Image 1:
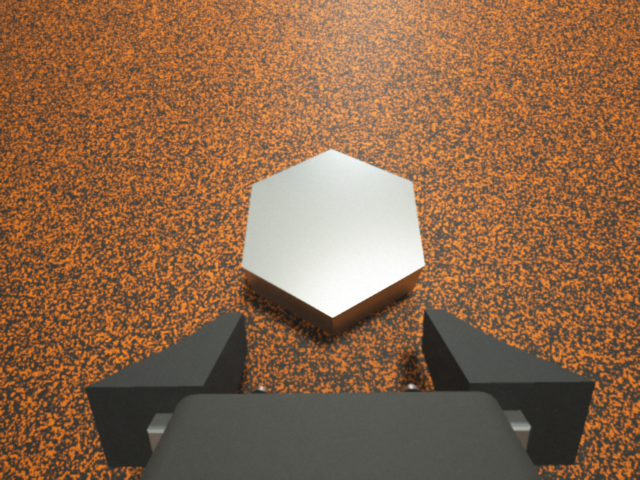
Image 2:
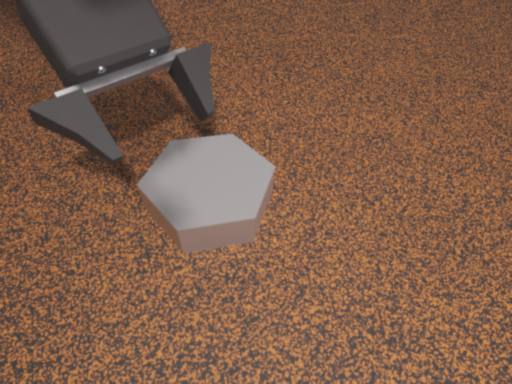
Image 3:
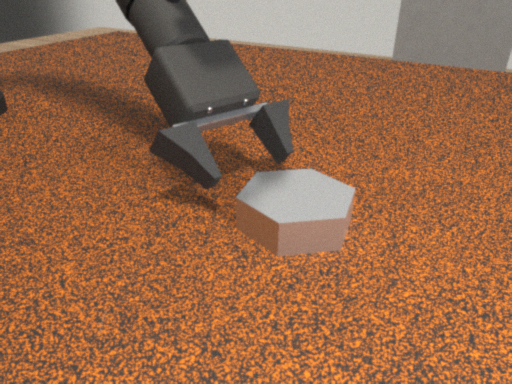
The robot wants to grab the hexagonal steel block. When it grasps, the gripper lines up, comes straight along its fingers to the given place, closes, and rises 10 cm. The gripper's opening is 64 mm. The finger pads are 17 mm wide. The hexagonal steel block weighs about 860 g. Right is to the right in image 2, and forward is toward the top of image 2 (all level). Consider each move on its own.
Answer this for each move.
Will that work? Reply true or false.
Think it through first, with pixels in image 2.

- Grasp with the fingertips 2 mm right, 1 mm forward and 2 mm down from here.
Open fingertips: [126, 160] and [207, 120]
Their height above the table: 22 mm
Way in: clear.
Between the pads: nothing. They close 2 mm short of it.
Answer: false

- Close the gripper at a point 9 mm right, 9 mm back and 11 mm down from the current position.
Open fingertips: [137, 182] and [216, 139]
Their height above the table: 13 mm
Way in: clear.
The fingers overlap it by 13 mm from their tips.
They meet a corner or a slope.
That's too steep for friction to hold.
Answer: false
